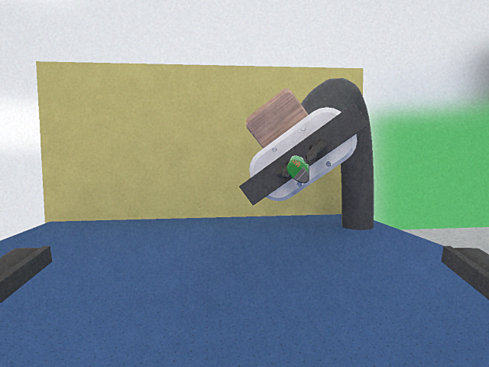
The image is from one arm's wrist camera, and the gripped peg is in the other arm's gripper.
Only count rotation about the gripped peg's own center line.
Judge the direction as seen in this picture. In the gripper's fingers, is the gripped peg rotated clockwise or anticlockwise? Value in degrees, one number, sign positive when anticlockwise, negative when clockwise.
+13

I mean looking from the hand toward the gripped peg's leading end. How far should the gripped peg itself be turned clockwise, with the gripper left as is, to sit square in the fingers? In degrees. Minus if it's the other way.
-13

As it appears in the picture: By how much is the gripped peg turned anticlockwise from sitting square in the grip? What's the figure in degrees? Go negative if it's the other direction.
+13

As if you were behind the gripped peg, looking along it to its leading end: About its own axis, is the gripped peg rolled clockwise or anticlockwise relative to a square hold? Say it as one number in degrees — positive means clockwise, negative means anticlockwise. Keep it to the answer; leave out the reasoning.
+13
